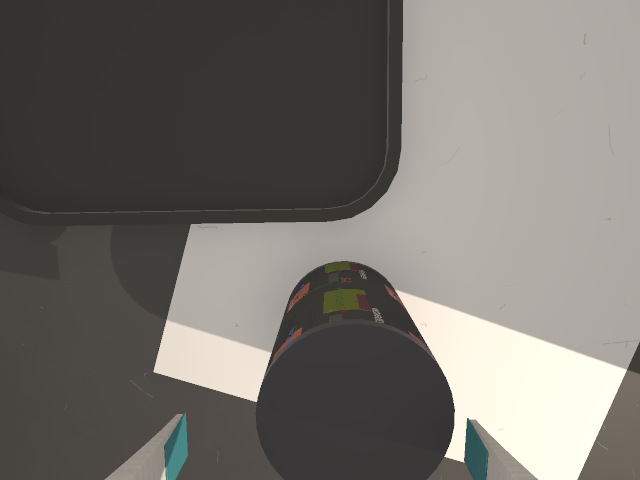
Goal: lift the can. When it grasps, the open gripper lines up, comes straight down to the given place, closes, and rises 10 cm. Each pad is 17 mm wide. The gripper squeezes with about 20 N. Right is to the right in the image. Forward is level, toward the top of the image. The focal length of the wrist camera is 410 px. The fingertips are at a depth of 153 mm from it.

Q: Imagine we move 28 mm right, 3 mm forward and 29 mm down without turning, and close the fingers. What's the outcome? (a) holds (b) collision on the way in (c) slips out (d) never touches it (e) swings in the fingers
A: b

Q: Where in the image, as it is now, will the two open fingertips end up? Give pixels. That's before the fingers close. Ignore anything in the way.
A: (272, 387) and (508, 391)
